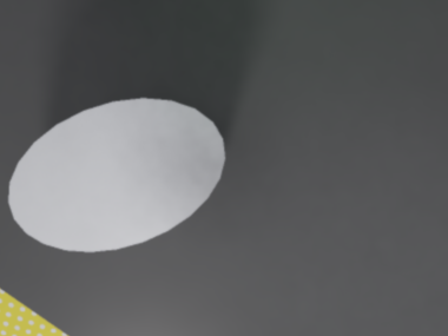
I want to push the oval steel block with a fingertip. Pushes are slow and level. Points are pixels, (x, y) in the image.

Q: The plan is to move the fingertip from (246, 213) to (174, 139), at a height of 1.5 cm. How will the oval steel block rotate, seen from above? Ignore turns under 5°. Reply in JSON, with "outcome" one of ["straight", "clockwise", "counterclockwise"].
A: {"outcome": "counterclockwise"}
